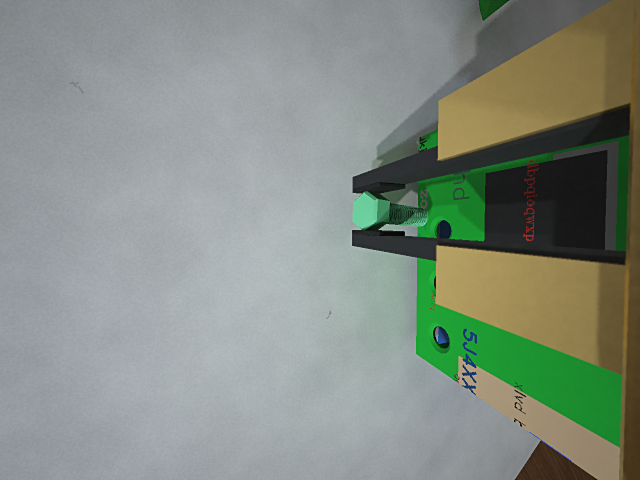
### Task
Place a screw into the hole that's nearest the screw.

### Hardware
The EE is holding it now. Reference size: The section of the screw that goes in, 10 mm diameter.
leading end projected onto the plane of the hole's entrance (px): (433, 217)
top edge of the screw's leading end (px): (420, 208)
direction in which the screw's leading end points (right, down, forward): [0.83, 0.05, 0.55]
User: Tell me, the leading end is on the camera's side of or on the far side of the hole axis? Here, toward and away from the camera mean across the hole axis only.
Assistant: far side
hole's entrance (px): (440, 230)
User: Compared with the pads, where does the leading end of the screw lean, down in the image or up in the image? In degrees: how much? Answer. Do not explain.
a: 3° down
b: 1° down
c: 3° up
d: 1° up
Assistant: a
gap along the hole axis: 0.0090 m
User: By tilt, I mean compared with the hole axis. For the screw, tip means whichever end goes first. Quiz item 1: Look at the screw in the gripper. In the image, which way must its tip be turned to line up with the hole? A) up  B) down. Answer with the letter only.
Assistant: A
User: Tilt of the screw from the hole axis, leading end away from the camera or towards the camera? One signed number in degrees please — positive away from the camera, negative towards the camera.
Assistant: 12
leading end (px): (420, 217)
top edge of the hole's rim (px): (440, 219)
